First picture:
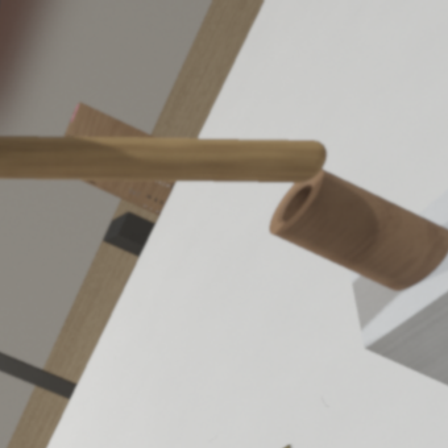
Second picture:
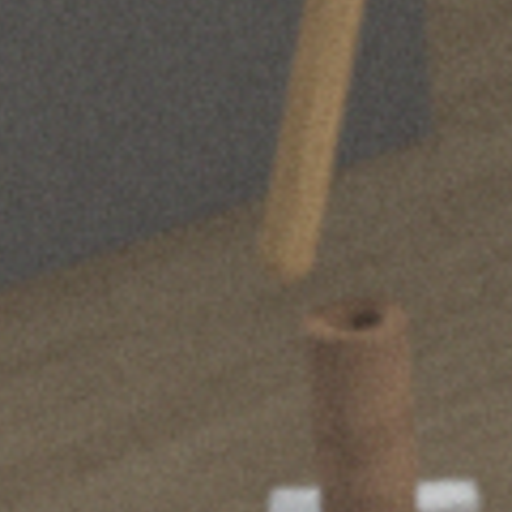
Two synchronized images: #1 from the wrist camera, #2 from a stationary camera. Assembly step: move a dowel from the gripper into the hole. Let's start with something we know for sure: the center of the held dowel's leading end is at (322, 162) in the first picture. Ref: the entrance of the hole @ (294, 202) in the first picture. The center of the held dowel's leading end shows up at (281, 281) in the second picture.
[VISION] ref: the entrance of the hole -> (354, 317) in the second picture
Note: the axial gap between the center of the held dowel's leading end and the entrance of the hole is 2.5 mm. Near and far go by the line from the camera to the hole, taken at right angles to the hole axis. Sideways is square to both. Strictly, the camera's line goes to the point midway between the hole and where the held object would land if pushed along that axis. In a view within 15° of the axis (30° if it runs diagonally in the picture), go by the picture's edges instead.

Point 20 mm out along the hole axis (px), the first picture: (173, 145)
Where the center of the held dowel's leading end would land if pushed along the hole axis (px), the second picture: (283, 308)
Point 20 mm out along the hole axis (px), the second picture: (338, 101)
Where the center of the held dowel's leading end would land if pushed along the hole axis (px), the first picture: (338, 170)
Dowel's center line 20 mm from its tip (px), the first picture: (170, 160)

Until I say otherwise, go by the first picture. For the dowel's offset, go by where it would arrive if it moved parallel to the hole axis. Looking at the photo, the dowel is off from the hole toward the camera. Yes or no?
Yes

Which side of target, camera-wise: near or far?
Near.
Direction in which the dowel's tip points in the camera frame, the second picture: [-0.20, 0.96, 0.21]

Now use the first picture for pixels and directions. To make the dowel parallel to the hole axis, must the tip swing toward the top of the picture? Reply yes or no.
No

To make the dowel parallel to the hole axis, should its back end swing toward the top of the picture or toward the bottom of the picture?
Up

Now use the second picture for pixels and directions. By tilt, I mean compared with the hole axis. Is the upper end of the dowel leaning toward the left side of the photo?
No

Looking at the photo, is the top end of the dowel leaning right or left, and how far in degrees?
Right, 16°
